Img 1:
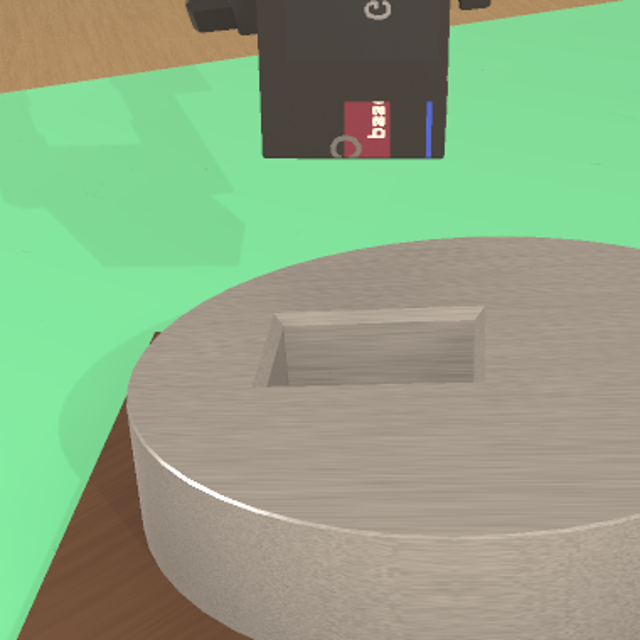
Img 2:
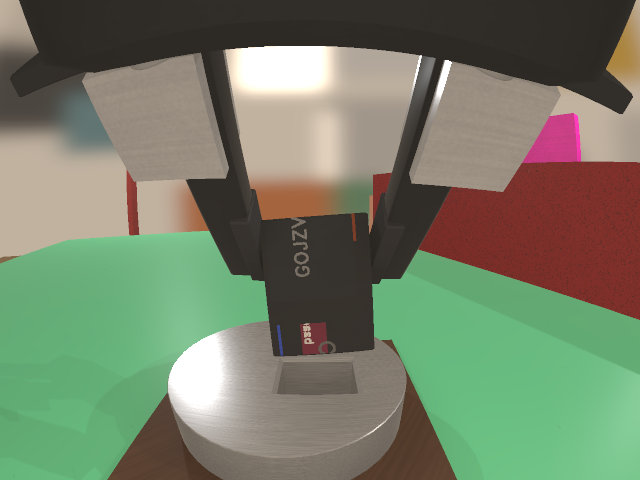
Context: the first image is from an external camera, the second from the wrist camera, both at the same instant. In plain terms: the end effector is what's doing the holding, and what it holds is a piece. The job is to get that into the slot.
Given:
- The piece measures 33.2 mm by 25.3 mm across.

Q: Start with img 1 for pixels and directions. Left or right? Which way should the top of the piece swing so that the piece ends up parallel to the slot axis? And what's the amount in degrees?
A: left, 3 deg

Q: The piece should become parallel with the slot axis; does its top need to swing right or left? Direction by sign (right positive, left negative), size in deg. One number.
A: -3

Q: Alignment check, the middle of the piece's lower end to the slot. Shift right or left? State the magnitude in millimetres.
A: right, 0.3 mm

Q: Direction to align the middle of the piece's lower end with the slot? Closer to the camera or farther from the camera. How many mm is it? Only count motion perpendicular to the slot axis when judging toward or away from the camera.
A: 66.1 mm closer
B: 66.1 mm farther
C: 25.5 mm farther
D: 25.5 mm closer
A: D

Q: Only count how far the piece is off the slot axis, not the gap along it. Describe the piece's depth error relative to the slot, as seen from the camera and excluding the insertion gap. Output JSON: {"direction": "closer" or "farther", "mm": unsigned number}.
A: {"direction": "farther", "mm": 25.5}

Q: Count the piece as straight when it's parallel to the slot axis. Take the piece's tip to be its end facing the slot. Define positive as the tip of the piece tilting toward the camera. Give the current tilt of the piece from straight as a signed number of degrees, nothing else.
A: -6

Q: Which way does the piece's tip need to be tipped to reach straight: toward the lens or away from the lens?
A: Toward the lens, by 6°.
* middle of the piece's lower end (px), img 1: x=357, y=132
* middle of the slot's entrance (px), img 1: x=372, y=345
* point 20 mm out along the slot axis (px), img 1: x=366, y=244
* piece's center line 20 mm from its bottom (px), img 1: x=356, y=31
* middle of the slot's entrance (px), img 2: x=317, y=374
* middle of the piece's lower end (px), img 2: x=323, y=340
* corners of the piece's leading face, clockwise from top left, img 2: x=283, y=331, x=362, y=325, x=372, y=349, x=275, y=356
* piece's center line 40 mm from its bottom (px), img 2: x=315, y=231
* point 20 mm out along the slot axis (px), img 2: x=316, y=339
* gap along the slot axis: 33.0 mm
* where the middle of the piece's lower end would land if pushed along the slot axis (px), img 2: x=323, y=407
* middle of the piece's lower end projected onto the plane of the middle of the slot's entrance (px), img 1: x=367, y=292

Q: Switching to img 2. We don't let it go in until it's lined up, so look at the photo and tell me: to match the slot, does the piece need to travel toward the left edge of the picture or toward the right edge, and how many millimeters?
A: Toward the left edge, 2.7 mm
